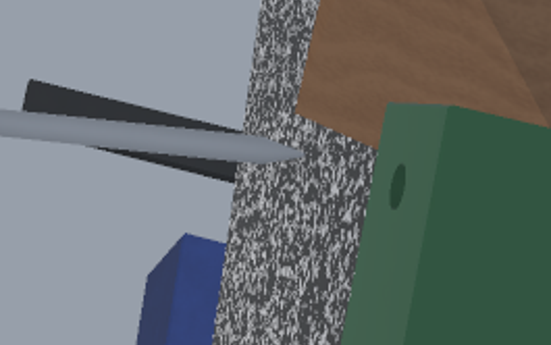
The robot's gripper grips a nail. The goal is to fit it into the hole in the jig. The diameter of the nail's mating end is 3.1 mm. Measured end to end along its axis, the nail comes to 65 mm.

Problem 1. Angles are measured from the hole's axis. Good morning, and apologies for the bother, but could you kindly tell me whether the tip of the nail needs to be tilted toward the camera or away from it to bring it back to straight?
Toward
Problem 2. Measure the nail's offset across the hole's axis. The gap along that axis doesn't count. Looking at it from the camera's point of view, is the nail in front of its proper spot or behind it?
front
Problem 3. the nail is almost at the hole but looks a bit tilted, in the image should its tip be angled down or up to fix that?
its tip should be angled down.
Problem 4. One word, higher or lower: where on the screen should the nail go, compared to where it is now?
lower
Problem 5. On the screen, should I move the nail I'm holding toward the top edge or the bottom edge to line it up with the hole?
bottom
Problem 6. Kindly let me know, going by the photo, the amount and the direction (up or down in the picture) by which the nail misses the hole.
Up, 0.9 mm
